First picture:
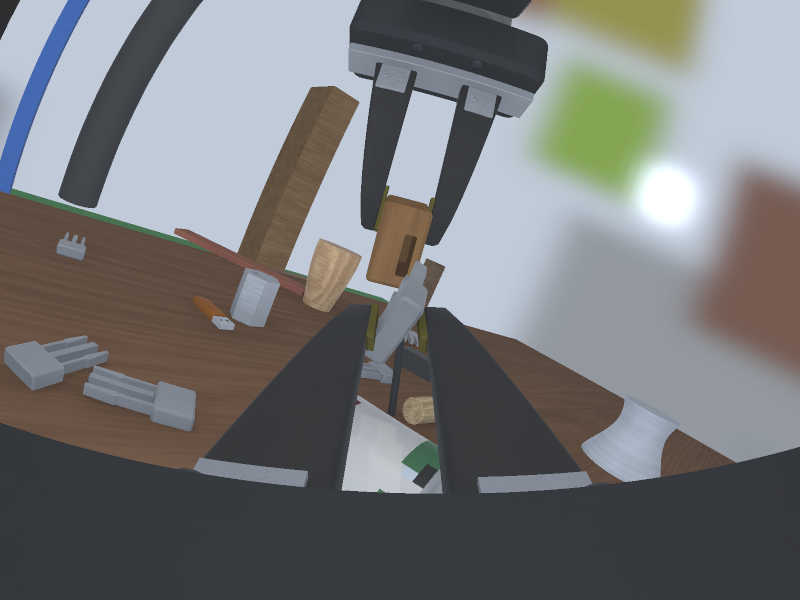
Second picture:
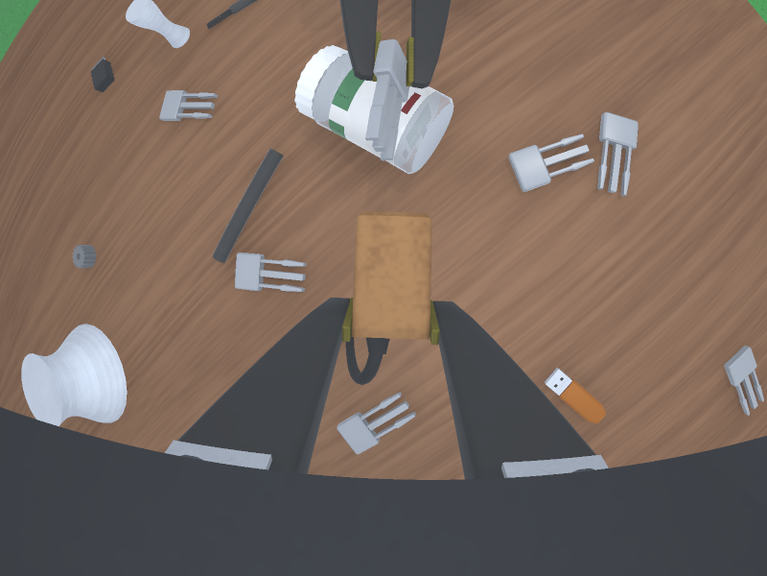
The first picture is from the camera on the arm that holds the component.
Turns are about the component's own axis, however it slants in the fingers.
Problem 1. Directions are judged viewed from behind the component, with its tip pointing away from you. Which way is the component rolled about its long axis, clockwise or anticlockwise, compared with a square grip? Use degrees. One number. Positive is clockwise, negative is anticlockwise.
32

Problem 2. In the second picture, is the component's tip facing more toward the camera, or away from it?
toward

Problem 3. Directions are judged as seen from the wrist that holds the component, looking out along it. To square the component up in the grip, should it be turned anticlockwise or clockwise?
anticlockwise
